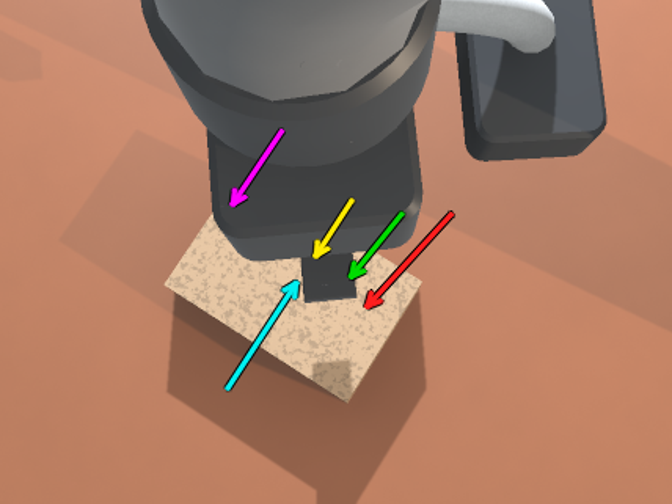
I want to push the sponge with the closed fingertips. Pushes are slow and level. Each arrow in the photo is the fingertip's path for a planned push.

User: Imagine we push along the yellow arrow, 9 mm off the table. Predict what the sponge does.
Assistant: It slides along with almost no turn.
